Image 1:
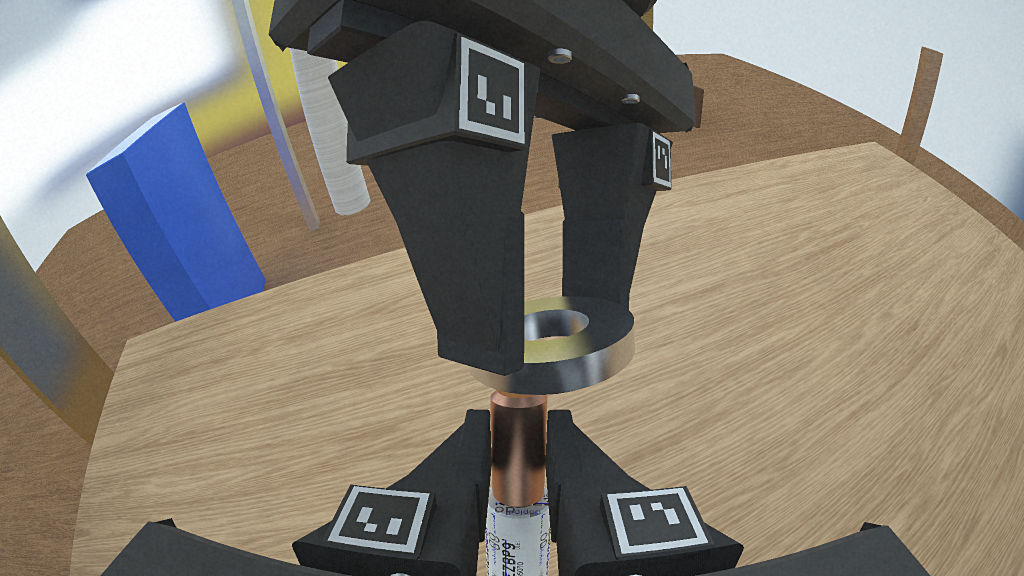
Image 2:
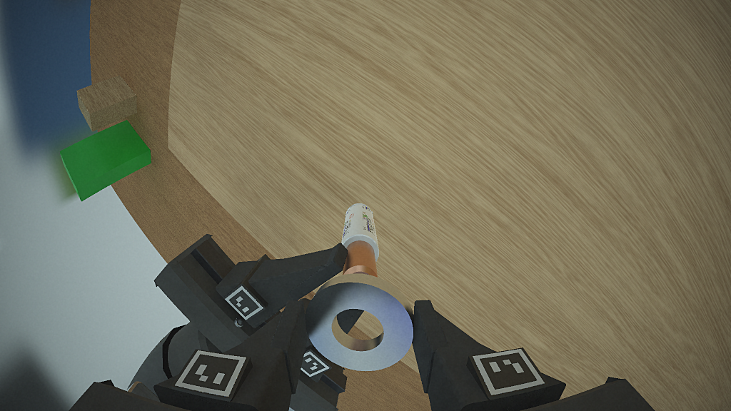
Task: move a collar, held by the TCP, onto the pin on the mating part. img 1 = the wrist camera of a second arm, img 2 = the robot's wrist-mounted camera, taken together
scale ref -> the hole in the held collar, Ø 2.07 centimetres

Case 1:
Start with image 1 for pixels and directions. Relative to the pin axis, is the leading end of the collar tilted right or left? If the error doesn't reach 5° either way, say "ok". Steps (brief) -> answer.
Leading end at [551, 352]
10 mm back along its center line: [547, 316]
If it were straight, that would be at [552, 314]
The difference has a component of 5.0 px left
At about 3.97 px/mm, that's 5.0 / 3.97 = 1.3 mm
Its rear end leans asin(1.3 / 10) = 7° that way, so its leading end points right
Final answer: Right
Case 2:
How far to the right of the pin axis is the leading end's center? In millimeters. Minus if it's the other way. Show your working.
Leading end at [551, 352], pin at [518, 390]
Gap along the axis ≈ 12.8 mm
Pushed straight on, it lands at [550, 398]
Its miss has a component of 31.3 px right
Scale that way ≈ 3.67 px/mm
Offset = 31.3 / 3.67 = 8.5 mm
Final answer: 8.5
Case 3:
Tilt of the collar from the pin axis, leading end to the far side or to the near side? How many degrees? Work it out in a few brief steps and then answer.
If it were straight, the collar would be seen about 74° from end-on
It's seen about 65° from end-on
Its rear end leans 74 - 65 = 9° to the near side, so its leading end points to the far side
Final answer: Far side, 9°
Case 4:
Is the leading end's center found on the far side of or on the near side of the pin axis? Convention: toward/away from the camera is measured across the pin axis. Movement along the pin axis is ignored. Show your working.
Image 1: leading end at [551, 352], pin at [518, 390]
Image 2: leading end at [361, 320], pin at [360, 283]
Let g be the gap along the axis, d the offset away from image 1's camera, and s the offset to the right in image 1
s ≈ 8.5 mm
In image 1 it looks 9.8 mm out along the axis: 0.93 g + 0.36 d - 0.01 s = 9.8
In image 2 it looks 0.3 mm across the axis (right is positive): 0.8 d + 0.59 s = 0.3
Solving: g = 12.9 mm, d = -5.9 mm
Final answer: Near side
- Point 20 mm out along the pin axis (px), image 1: [519, 320]
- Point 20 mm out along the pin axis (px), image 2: [360, 308]
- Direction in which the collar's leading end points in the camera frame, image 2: [0.18, -0.21, 0.96]
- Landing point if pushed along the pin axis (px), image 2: [360, 304]
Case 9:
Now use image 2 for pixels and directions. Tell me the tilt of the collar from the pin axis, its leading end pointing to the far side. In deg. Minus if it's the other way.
0
